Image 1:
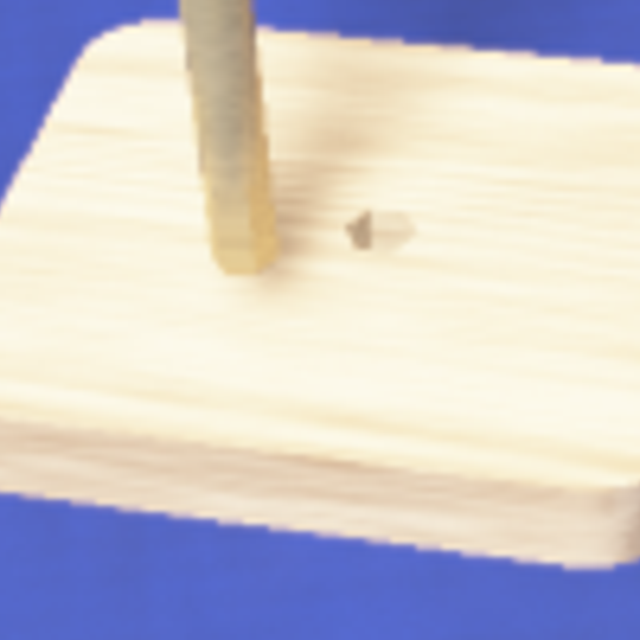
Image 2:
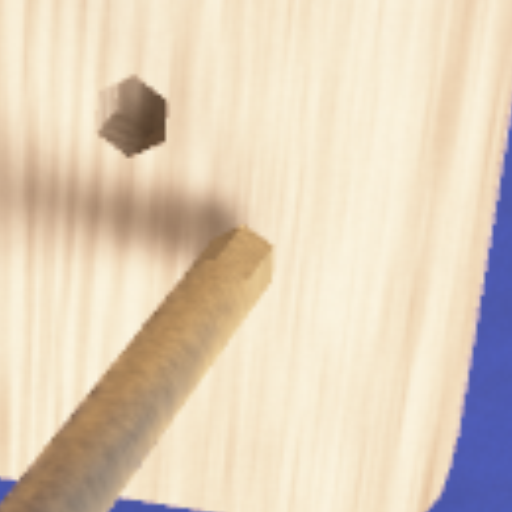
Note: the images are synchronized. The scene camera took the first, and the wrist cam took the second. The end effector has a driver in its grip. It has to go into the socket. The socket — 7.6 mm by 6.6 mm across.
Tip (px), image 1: (245, 259)
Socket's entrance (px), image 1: (381, 230)
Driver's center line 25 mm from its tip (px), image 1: (219, 29)
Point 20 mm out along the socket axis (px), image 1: (372, 61)
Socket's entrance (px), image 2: (131, 116)
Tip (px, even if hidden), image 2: (243, 258)
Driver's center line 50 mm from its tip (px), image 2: (69, 489)
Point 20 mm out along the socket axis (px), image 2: (77, 176)
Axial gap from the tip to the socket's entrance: 4 mm
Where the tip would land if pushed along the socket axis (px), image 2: (252, 243)
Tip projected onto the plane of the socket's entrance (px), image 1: (248, 296)

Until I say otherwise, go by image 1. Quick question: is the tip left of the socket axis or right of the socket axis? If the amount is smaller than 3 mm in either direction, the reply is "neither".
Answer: Left

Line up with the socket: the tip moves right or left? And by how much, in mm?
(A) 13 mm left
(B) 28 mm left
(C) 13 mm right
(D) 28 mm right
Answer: C

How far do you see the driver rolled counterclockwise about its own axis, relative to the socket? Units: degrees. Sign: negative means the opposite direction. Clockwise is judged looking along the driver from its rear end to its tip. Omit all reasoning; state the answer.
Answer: 4

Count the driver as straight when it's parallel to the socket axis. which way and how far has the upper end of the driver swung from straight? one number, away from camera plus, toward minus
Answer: +5°

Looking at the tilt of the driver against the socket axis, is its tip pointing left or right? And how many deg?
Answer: Right, 2°

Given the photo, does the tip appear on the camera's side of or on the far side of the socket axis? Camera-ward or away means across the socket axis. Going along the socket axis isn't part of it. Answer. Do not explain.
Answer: Camera's side

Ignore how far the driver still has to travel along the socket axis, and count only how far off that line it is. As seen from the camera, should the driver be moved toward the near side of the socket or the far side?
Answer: far

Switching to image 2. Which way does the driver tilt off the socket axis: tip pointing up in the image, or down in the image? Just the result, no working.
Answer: Up

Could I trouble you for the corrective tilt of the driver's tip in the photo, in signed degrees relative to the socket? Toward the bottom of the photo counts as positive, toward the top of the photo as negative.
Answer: +3°
